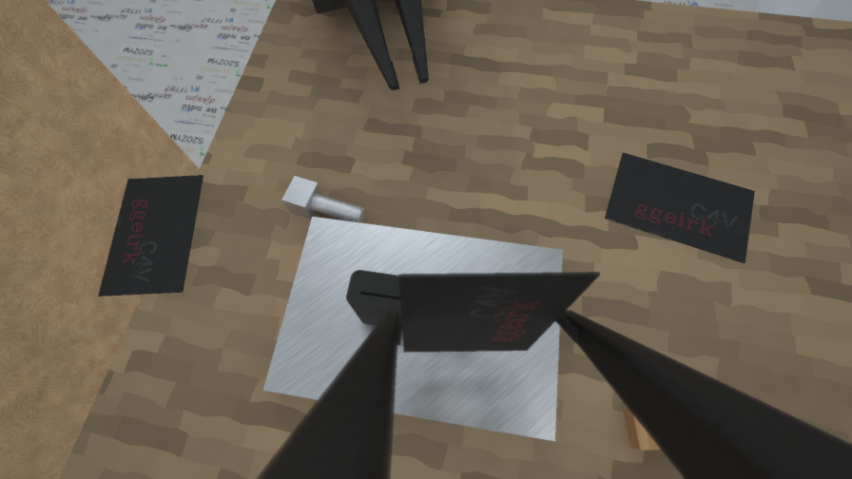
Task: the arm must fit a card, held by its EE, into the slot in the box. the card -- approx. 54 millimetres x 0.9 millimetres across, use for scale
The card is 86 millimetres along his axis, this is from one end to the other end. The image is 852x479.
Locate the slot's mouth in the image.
(415, 300)

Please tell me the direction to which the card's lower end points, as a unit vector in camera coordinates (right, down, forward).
[-0.01, 0.46, 0.89]

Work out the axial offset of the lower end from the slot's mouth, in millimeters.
7.4 mm

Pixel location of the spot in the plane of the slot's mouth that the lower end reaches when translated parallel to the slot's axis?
(464, 353)

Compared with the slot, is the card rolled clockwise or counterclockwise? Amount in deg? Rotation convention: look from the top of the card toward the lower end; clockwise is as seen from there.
counterclockwise, 10.2 deg

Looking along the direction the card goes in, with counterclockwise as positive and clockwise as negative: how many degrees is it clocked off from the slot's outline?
10.2°

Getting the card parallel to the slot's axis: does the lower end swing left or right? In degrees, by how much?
right, 3.0 deg

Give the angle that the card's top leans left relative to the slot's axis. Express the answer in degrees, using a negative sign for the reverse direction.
-3.0

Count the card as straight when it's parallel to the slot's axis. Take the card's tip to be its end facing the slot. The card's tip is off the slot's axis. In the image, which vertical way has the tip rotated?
Down

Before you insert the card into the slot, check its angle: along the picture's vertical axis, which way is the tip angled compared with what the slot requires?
Down

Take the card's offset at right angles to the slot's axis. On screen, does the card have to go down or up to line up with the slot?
Up

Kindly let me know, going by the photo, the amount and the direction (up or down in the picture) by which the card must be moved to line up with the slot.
Up, 24.7 mm

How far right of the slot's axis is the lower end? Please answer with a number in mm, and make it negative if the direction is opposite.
22.3

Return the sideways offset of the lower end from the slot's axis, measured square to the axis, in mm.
33.2 mm
